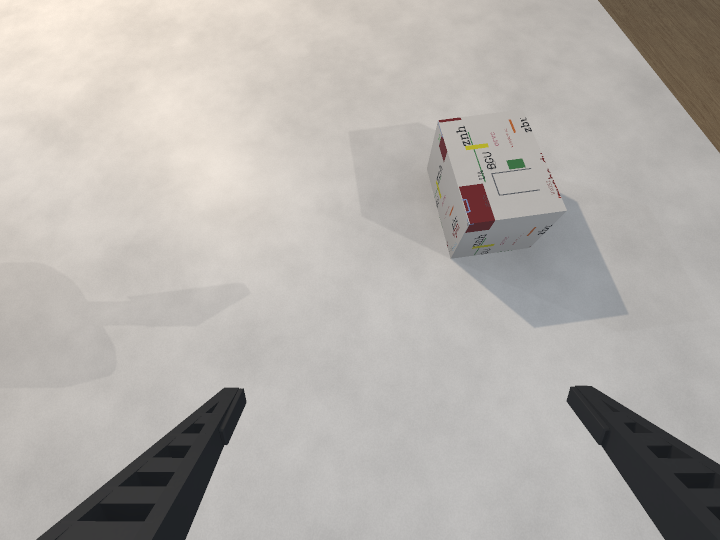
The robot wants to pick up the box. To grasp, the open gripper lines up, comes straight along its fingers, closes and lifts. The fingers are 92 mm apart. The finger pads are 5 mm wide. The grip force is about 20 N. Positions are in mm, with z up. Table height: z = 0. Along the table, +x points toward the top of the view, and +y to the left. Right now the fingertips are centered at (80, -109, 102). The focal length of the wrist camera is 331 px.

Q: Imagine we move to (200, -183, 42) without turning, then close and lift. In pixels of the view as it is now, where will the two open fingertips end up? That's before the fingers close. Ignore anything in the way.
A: (432, 180) and (591, 176)

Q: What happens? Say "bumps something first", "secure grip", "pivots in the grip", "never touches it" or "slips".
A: secure grip
